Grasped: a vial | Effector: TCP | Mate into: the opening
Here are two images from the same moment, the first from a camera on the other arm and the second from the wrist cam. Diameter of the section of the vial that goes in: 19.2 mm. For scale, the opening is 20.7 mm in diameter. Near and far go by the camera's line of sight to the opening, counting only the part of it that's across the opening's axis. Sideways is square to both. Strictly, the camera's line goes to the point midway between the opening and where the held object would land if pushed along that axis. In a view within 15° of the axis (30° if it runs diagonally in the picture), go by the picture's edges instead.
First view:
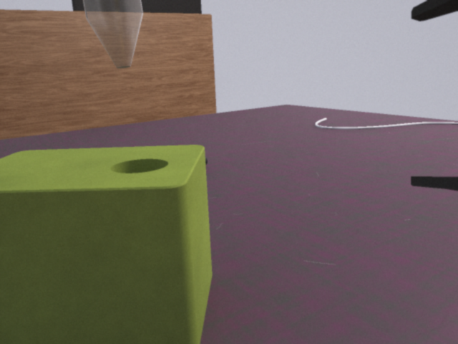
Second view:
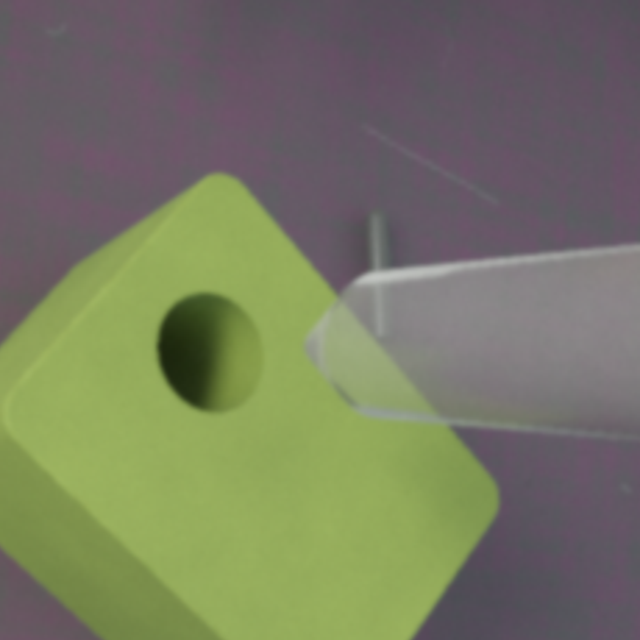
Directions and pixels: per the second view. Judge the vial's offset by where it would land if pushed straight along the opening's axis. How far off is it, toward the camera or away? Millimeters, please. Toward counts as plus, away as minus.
+2.2 mm

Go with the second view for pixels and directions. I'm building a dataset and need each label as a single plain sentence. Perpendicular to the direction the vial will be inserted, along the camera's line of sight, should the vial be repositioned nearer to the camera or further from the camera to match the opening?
It should be repositioned further from the camera.

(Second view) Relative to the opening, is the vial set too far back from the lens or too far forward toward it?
Too far forward toward the lens, 2.2 mm.

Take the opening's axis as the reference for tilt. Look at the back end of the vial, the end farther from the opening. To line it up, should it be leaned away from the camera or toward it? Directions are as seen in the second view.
Away

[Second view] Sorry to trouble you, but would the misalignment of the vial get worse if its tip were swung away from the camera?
Yes

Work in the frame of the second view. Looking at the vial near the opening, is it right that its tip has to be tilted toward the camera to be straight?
Yes

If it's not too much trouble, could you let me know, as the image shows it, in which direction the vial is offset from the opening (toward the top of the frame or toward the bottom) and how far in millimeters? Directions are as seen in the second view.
Toward the bottom of the frame, 4.7 mm

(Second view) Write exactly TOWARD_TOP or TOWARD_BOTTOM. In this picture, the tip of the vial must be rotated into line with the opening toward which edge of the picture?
TOWARD_BOTTOM
